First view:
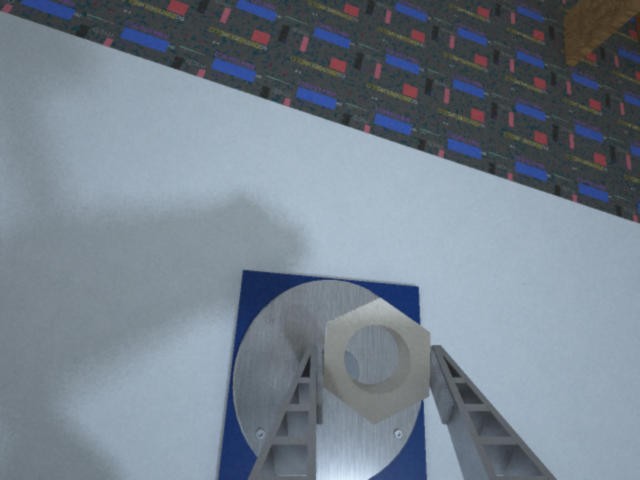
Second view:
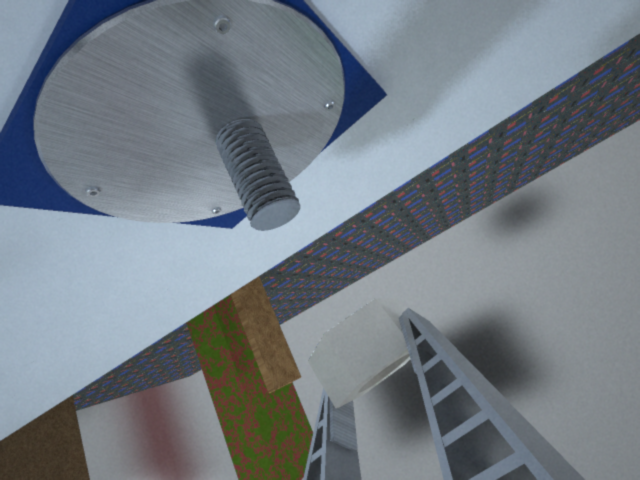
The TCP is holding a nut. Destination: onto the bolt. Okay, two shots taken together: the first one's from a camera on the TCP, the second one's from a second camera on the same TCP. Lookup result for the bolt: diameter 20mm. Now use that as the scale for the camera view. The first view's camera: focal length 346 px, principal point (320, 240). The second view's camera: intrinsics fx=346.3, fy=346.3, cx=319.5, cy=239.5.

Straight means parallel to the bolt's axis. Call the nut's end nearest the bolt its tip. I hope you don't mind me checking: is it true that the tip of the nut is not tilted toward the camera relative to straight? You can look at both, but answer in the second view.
Yes
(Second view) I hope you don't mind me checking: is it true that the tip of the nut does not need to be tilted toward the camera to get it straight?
No
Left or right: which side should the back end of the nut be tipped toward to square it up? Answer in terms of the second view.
Left
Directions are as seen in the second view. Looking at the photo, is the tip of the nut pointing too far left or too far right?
It's pointing too far left.
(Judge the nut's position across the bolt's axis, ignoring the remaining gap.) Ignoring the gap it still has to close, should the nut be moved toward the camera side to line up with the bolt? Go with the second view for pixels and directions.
Yes
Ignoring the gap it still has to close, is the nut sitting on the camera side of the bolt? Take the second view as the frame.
No
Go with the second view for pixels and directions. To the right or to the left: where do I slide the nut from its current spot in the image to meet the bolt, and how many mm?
To the left, 7 mm
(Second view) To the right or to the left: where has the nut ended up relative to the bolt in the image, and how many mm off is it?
To the right, 7 mm
